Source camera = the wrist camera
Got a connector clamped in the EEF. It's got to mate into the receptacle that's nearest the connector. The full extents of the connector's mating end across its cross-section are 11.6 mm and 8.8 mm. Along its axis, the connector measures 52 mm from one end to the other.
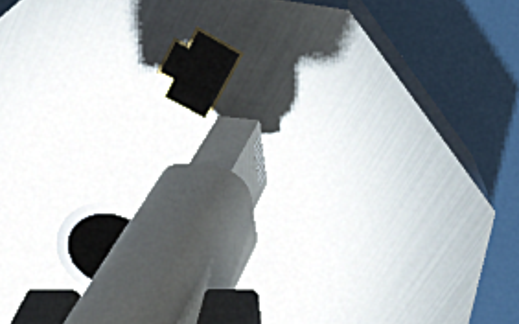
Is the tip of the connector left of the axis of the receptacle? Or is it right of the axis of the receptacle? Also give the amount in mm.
9.0 mm right

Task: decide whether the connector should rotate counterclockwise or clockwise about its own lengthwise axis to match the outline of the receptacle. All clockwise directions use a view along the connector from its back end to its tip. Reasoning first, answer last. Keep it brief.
Across its tip, its midline runs from (217, 146) to (271, 152)
Matched to the receptacle, that would run from (219, 134) to (268, 164)
So it's rolled about 32° counterclockwise
Answer: Clockwise

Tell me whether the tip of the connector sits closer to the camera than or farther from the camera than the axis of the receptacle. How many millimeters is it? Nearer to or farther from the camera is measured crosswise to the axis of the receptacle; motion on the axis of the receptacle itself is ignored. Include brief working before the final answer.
Tip at (244, 149), receptacle at (201, 75)
Gap along the axis ≈ 9.4 mm
Pushed straight in, it lands at (247, 128)
Its miss has a component of 38.2 px farther from the camera
Scale that way ≈ 5.97 px/mm
Offset = 38.2 / 5.97 = 6.4 mm
Answer: 6.4 mm farther

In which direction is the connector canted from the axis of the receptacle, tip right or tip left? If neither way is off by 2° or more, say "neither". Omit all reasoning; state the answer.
Right

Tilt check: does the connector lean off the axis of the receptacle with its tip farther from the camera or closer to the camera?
Closer

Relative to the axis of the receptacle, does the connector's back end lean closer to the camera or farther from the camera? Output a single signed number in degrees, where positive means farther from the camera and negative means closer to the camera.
18

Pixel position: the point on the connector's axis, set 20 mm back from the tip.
(198, 230)

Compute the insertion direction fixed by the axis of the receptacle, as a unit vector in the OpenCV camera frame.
[-0.07, -0.50, 0.86]

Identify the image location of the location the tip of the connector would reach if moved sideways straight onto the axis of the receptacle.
(195, 93)

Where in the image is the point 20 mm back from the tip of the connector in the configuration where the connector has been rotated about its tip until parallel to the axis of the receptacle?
(234, 202)
